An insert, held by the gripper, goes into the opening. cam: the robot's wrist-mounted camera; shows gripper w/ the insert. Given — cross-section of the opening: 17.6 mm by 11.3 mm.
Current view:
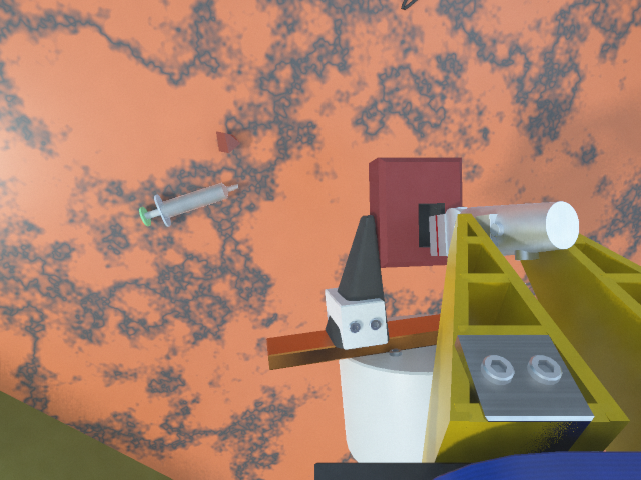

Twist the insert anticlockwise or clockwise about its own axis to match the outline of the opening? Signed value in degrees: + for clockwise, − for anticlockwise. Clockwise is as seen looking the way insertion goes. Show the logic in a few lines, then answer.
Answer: Across its tip, its midline runs from (438, 217) to (439, 254)
Matched to the opening, that would run from (438, 217) to (439, 254)
So it's rolled about 0°
=> 0
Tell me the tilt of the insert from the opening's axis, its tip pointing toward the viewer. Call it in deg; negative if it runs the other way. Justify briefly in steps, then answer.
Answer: If it were straight, the insert would be seen about 25° from end-on
It's seen about 35° from end-on
Its tail end leans 35 - 25 = 10° away from the viewer, so its tip points toward the viewer
=> +10
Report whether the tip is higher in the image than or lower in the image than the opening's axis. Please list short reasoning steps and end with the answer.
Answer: Tip at (439, 236), opening at (431, 225)
Gap along the axis ≈ 3.0 mm
Pushed straight in, it lands at (435, 236)
Its miss has a component of 10.8 px toward the bottom of the picture
Scale that way ≈ 2.49 px/mm
Offset = 10.8 / 2.49 = 4.3 mm
=> lower
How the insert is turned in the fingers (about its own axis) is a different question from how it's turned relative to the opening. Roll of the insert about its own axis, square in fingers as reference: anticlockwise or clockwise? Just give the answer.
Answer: anticlockwise
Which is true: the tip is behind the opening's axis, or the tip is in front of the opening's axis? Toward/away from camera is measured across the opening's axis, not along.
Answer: behind
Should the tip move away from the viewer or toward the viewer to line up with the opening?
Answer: toward
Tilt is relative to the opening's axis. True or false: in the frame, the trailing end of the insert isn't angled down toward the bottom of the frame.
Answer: True
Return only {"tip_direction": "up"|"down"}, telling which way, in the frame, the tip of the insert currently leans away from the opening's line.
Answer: {"tip_direction": "down"}
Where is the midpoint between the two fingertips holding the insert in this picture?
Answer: (494, 232)
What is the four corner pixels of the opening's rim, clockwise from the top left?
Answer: (417, 203), (444, 203), (445, 246), (418, 247)
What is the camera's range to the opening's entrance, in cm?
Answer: 17.0 cm
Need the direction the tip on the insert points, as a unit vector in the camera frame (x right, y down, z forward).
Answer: [-0.32, 0.04, 0.95]
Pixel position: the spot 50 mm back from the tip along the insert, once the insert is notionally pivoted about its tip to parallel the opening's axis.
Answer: (520, 237)
